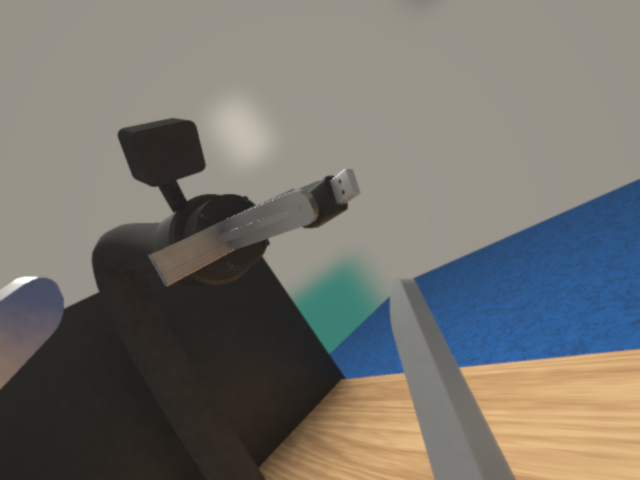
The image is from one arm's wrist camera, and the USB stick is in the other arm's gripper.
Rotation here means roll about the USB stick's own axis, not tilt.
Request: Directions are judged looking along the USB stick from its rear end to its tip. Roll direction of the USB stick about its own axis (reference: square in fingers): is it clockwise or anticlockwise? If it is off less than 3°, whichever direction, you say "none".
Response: Anticlockwise
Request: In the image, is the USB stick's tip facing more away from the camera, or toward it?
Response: Toward
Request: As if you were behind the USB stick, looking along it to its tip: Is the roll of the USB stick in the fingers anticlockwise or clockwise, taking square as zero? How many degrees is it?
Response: 19.6° anticlockwise
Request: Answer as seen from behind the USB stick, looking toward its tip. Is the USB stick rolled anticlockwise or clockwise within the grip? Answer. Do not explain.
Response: Anticlockwise
